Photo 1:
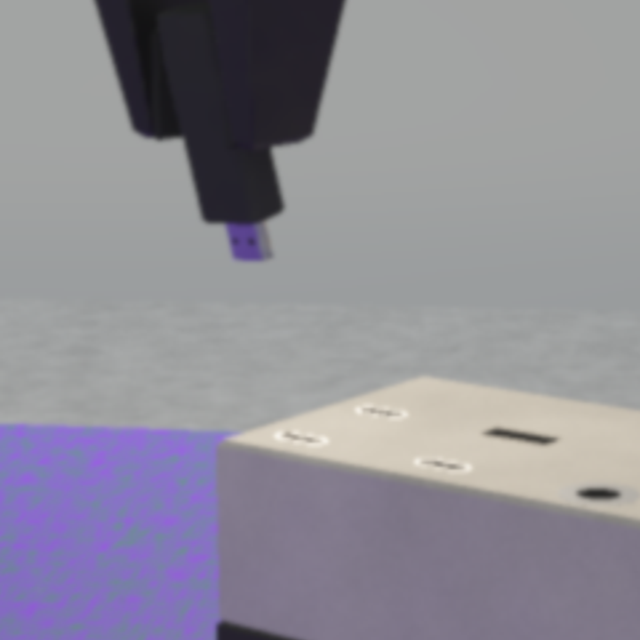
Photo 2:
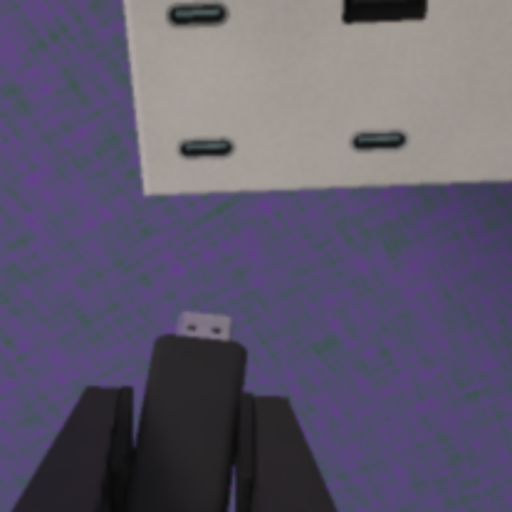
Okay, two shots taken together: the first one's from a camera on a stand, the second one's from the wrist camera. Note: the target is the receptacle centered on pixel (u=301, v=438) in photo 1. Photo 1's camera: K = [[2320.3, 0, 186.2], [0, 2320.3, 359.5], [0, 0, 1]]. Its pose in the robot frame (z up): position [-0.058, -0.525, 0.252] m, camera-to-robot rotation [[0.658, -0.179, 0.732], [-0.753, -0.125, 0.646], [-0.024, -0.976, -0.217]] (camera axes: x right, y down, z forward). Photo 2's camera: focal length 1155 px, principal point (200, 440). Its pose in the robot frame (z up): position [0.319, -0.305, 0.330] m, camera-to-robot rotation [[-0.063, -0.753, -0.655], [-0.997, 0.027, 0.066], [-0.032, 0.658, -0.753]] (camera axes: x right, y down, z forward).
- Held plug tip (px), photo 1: (253, 258)
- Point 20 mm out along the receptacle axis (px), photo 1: (299, 319)
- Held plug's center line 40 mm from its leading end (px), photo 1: (196, 11)
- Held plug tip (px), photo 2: (206, 318)
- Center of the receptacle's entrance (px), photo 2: (206, 148)
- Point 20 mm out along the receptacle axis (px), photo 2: (202, 210)
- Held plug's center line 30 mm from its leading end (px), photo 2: (180, 481)
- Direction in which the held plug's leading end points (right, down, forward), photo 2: [0.12, -0.79, 0.60]
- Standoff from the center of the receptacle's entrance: 31.7 mm
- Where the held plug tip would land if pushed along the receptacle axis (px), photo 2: (211, 211)
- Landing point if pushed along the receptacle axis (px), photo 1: (257, 453)

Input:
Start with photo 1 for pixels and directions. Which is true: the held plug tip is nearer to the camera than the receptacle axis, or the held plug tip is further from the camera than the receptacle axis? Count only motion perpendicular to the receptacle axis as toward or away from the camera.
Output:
Nearer

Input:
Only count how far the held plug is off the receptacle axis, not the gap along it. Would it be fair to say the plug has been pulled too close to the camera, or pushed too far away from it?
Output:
pulled

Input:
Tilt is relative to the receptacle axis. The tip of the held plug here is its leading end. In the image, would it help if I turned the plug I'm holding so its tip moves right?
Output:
No

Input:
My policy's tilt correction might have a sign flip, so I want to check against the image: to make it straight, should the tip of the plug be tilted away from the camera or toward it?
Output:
The tip should be tilted toward the camera.

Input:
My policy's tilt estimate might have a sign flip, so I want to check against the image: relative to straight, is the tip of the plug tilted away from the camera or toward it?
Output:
The tip is tilted away from the camera.

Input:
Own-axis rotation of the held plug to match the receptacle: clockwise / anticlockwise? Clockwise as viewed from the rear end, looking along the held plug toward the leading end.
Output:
Anticlockwise

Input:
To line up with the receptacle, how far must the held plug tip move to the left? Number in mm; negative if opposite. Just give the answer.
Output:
-7.2

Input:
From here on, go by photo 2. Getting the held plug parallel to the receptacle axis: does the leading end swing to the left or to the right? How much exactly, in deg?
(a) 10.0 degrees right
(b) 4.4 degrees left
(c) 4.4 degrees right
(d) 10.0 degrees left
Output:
b

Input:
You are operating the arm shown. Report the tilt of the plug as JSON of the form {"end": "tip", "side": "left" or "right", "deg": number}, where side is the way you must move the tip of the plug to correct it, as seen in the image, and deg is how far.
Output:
{"end": "tip", "side": "left", "deg": 4.4}

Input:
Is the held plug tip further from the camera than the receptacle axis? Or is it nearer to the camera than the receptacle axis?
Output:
Further

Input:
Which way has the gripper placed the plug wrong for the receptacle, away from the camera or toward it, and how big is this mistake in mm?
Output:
Away from the camera, 11.5 mm.
